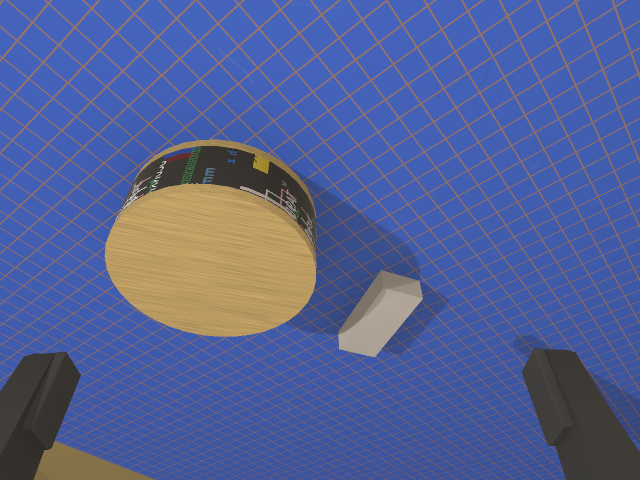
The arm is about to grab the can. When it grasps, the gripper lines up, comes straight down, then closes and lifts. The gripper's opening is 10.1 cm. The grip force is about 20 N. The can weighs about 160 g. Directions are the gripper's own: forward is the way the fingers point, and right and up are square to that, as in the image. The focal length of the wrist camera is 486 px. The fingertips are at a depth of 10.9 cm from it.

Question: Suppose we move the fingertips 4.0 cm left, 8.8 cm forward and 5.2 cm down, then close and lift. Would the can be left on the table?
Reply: No.

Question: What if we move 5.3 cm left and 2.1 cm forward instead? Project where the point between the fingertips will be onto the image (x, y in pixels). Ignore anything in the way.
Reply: (96, 291)

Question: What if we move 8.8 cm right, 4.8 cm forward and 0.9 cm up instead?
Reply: (612, 194)
